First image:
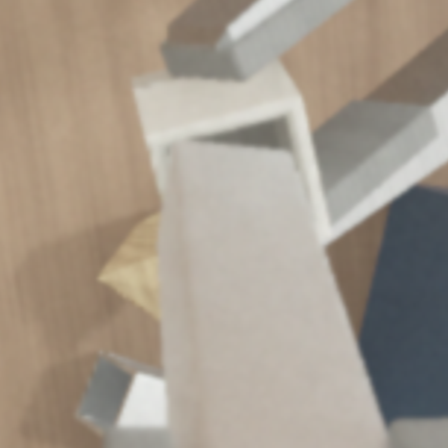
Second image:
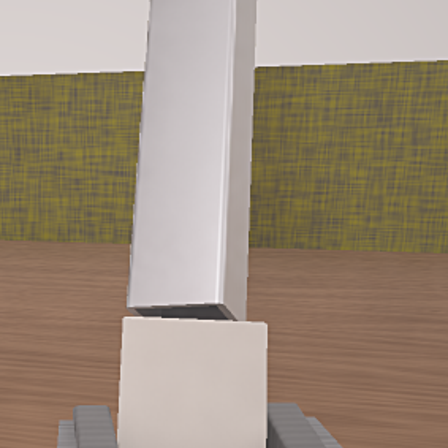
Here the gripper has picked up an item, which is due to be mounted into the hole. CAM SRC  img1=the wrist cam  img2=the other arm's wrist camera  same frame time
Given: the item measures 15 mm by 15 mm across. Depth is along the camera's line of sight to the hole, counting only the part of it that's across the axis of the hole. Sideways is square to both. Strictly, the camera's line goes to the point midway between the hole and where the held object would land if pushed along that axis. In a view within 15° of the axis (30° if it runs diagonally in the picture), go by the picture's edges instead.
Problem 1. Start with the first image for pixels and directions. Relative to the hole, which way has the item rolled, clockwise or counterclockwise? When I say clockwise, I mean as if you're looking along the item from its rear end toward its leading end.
clockwise
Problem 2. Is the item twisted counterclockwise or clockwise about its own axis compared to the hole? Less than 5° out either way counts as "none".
clockwise
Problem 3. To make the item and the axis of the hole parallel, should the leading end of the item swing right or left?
left
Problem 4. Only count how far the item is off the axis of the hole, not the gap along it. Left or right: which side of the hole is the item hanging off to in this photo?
left
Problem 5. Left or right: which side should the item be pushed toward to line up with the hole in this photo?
right
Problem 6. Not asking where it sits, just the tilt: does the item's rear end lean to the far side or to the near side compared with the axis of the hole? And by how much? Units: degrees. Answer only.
2° to the near side
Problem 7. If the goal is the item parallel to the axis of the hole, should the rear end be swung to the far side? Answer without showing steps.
yes
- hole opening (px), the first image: (239, 188)
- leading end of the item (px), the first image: (223, 202)
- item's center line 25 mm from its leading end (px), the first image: (237, 280)
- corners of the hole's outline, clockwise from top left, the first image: (165, 148), (287, 116), (312, 228), (193, 258)
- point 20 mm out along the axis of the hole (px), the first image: (263, 248)
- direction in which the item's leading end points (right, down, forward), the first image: [0.12, -0.37, 0.92]
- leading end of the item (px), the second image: (186, 319)
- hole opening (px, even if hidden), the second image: (188, 333)
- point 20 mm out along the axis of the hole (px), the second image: (192, 208)
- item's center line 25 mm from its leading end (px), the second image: (194, 174)
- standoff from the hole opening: 2.7 mm
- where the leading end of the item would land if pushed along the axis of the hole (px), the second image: (186, 336)
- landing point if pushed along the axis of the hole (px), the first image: (220, 195)
